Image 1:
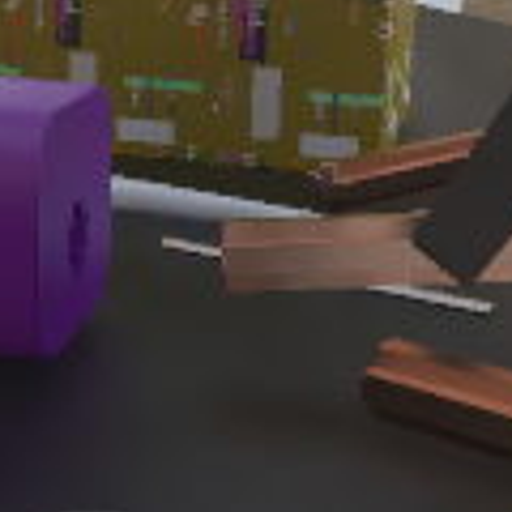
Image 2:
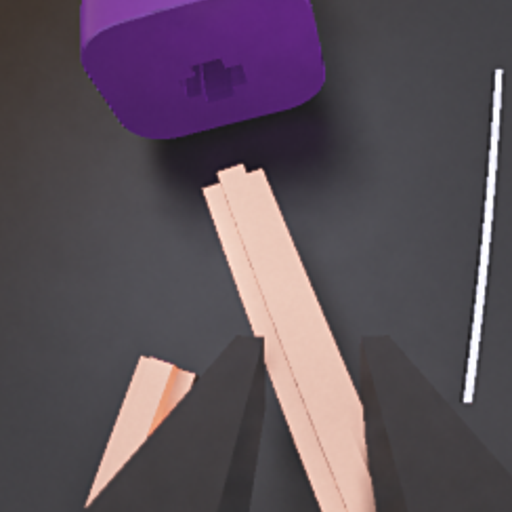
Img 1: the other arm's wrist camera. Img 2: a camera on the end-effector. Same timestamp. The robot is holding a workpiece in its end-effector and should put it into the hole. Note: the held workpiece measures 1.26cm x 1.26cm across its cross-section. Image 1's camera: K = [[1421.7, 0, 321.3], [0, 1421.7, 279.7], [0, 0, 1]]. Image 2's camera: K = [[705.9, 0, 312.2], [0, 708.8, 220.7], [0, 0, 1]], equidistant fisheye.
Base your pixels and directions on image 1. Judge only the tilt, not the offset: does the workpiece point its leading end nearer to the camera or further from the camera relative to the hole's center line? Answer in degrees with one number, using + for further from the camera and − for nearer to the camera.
-9
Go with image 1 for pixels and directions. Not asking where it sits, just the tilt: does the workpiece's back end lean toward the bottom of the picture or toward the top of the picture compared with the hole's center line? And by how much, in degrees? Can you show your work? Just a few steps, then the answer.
Leading end at [222, 255]
30 mm back along its center line: [386, 249]
If it were straight, that would be at [387, 269]
The difference has a component of 20.5 px toward the top of the picture
At about 5.52 px/mm, that's 20.5 / 5.52 = 3.7 mm
Its back end leans asin(3.7 / 30) = 7° that way, so its leading end points toward the bottom of the picture
Answer: Up, 7 degrees
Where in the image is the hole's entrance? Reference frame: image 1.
[78, 239]
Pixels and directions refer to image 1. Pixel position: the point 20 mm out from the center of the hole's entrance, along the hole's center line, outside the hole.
[186, 248]
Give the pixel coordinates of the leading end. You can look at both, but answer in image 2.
[234, 185]
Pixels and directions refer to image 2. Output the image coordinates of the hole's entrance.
[213, 81]
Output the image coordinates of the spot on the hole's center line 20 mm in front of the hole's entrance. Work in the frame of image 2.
[224, 157]
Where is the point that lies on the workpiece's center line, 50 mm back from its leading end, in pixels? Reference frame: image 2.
[321, 409]
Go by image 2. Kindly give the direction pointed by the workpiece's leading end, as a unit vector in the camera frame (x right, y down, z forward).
[-0.35, -0.79, 0.50]
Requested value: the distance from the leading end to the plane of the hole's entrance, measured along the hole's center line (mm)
26.5 mm
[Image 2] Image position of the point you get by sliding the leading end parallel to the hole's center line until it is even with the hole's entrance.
[218, 83]
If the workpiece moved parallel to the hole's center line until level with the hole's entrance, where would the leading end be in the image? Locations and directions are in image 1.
[79, 243]
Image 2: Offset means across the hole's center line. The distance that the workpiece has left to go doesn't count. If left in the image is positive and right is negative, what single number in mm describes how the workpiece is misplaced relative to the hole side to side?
-1.1 mm
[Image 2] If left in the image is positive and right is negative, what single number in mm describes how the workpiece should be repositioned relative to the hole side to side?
+1.1 mm
